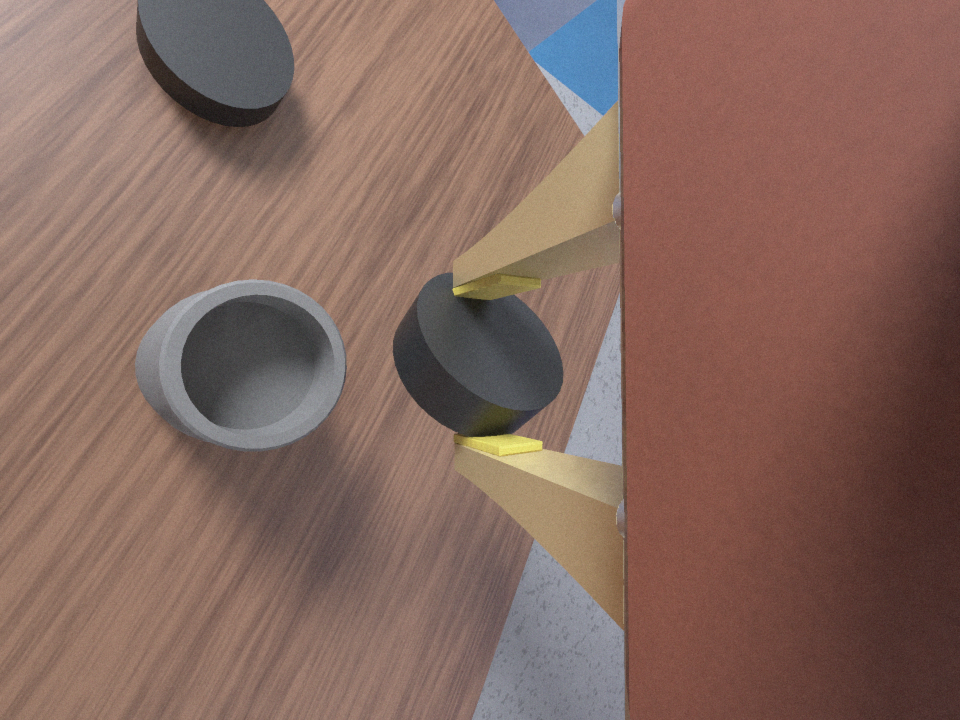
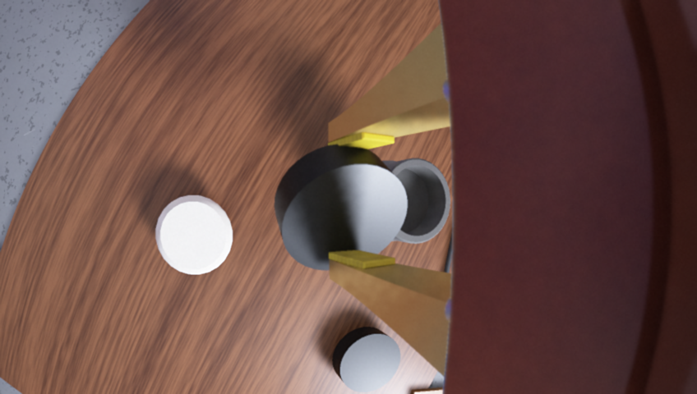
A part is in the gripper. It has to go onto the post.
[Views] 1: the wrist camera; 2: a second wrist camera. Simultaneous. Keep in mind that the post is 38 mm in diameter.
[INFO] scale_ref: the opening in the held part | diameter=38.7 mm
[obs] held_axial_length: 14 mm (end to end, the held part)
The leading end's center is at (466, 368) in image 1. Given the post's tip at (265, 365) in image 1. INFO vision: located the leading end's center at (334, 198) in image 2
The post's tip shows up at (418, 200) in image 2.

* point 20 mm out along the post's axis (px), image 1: (294, 364)
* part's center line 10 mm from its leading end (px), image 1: (486, 345)
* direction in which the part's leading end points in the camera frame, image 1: [-0.52, 0.57, 0.64]
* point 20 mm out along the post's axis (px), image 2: (447, 200)
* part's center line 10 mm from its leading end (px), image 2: (343, 215)
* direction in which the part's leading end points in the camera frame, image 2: [-0.34, -0.55, 0.77]
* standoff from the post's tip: 14.9 mm
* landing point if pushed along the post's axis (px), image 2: (320, 198)
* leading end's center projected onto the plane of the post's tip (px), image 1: (434, 368)

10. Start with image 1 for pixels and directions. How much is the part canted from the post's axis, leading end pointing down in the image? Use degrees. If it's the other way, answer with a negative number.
+34.1

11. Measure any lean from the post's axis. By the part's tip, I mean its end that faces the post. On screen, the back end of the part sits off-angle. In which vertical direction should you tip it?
Down

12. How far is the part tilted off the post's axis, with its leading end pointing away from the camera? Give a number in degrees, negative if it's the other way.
+1.3

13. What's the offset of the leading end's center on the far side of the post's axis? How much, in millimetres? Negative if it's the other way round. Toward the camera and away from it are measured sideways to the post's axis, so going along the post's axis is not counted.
+44.8

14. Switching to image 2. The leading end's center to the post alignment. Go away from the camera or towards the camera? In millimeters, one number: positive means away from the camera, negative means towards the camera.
+44.8

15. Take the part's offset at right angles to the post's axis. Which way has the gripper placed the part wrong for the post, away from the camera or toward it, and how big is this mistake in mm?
Toward the camera, 44.8 mm.
